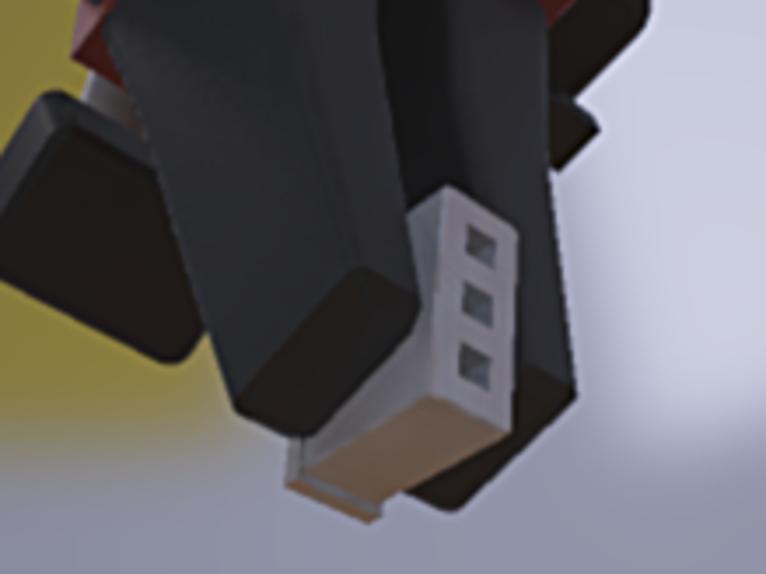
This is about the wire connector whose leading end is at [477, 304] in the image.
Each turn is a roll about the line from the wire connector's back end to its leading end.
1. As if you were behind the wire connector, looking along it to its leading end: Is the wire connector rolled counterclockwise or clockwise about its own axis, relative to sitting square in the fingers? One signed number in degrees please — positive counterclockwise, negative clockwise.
0
